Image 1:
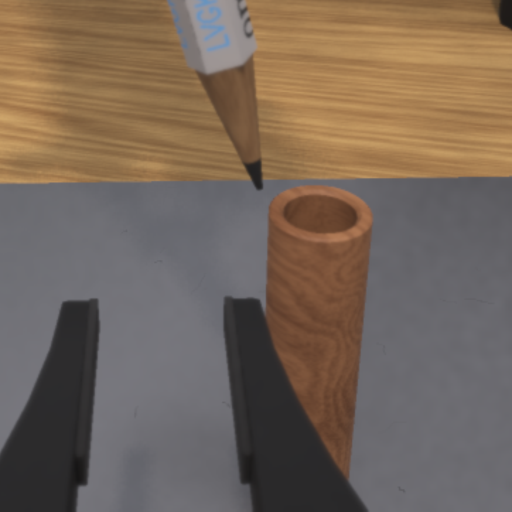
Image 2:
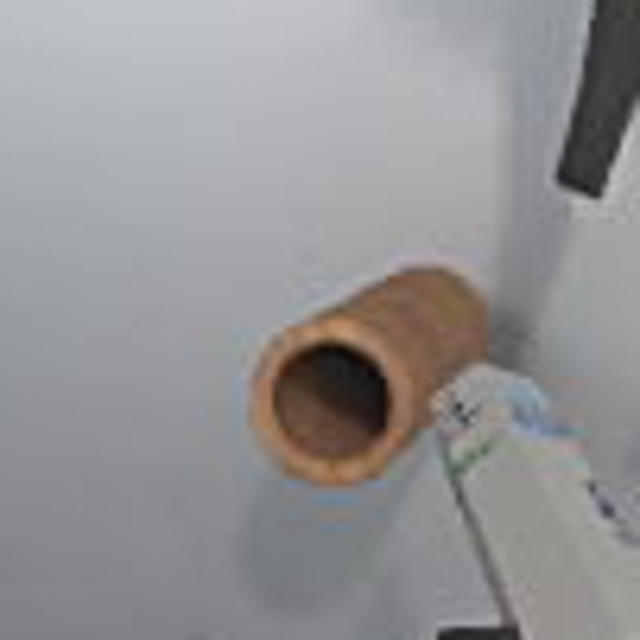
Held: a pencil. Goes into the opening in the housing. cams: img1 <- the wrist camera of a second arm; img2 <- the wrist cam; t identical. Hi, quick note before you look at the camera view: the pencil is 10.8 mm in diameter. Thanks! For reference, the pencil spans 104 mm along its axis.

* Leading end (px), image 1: (259, 188)
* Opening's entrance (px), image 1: (320, 210)
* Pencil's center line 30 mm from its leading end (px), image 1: (211, 20)
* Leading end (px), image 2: (458, 361)
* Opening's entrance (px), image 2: (330, 404)
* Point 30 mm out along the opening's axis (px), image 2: (265, 454)
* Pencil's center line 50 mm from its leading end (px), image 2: (529, 504)
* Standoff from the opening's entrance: 0.012 m
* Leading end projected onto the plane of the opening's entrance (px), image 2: (474, 346)
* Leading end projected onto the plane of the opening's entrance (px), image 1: (258, 250)
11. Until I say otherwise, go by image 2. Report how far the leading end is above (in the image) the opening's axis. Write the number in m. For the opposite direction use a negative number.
0.007
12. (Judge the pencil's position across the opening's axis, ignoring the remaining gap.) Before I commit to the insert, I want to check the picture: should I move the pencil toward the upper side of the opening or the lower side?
Move it toward the lower side in the picture.
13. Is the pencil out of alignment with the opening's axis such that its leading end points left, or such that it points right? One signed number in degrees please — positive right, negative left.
-14
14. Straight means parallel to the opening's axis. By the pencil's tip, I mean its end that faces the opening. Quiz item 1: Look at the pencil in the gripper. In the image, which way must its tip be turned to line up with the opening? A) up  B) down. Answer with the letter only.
B
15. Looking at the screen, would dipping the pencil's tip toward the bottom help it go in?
Yes
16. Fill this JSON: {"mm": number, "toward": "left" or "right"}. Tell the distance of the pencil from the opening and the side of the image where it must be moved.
{"mm": 16, "toward": "left"}
